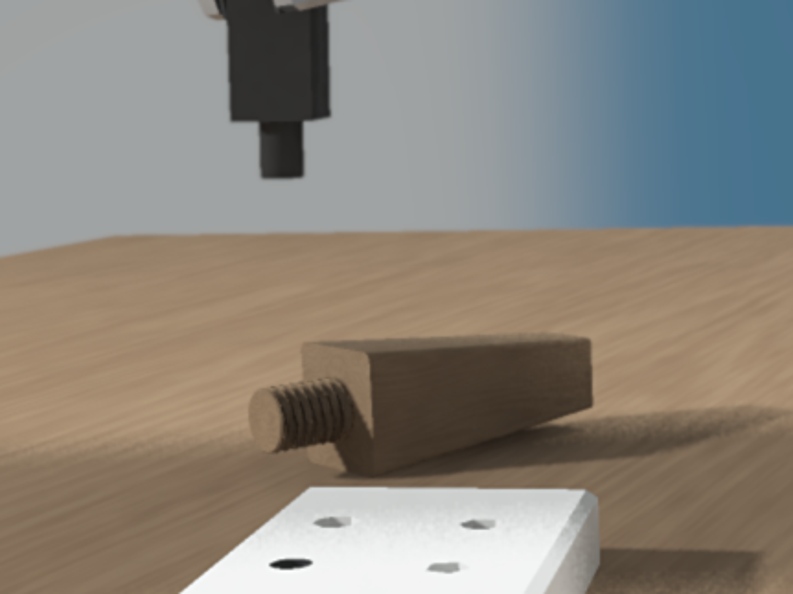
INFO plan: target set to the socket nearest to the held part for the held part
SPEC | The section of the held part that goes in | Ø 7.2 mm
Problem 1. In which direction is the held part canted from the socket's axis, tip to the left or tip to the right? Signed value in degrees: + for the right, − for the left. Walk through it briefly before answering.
Tip at (282, 177)
20 mm back along its center line: (279, 50)
If it were straight, that would be at (274, 51)
The difference has a component of 4.1 px to the right
At about 6.31 px/mm, that's 4.1 / 6.31 = 0.6 mm
Its upper end leans asin(0.6 / 20) = 2° that way, so its tip points to the left
Final answer: -2

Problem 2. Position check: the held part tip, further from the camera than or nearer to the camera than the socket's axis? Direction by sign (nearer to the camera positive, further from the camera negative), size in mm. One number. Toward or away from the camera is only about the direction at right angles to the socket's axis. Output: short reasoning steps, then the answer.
Tip at (282, 177), socket at (291, 563)
Gap along the axis ≈ 63.1 mm
Pushed straight in, it lands at (304, 557)
Its miss has a component of 5.1 px further from the camera
Scale that way ≈ 1.57 px/mm
Offset = 5.1 / 1.57 = 3.2 mm
Final answer: -3.2

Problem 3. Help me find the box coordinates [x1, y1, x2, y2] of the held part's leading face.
[260, 175, 304, 179]

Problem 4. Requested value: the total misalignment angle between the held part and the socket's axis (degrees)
2°
